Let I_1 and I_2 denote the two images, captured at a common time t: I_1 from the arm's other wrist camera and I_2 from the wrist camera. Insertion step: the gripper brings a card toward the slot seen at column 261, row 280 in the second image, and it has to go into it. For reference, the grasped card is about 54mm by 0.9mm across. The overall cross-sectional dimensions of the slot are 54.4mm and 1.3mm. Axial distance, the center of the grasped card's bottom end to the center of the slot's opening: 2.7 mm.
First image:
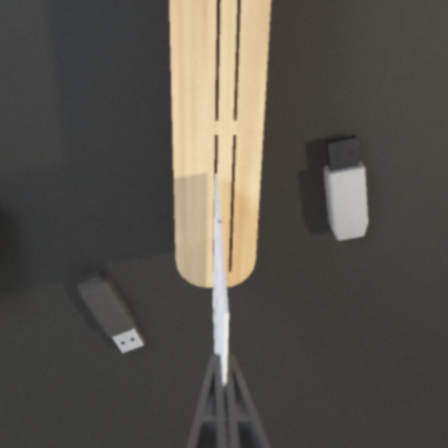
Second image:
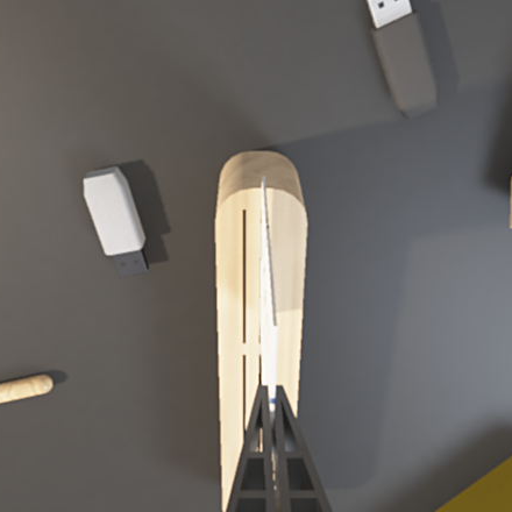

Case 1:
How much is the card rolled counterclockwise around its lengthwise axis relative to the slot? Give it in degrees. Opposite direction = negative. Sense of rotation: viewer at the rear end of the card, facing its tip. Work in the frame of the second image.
0.0
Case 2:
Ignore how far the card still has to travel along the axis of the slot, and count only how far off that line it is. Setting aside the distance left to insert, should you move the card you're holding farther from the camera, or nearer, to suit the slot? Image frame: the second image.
Farther
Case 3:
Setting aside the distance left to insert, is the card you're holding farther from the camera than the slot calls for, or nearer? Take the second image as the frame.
Nearer
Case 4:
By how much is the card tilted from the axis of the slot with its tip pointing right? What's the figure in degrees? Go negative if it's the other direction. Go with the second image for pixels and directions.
0.0
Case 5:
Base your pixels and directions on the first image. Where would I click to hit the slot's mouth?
[215, 208]
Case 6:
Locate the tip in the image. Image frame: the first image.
[215, 242]
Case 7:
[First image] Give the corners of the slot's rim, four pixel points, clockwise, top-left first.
[214, 138], [218, 138], [215, 269], [212, 269]
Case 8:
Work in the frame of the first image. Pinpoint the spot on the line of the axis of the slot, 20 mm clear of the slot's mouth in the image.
[216, 232]
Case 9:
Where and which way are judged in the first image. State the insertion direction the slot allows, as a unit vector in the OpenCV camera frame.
[0.00, -0.52, 0.85]
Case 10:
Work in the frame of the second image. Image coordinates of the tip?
[262, 252]
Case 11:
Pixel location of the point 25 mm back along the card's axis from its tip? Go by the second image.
[264, 289]
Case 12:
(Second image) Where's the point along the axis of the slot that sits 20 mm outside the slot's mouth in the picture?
[263, 310]
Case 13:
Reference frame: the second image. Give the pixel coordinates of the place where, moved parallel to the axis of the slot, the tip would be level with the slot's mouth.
[262, 248]
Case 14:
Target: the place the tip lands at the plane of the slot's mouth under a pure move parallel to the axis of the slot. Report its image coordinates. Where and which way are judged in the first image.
[214, 238]
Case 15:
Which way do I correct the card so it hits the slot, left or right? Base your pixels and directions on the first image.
right
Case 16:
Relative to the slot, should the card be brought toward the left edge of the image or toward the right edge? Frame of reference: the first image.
It should be brought toward the right edge.
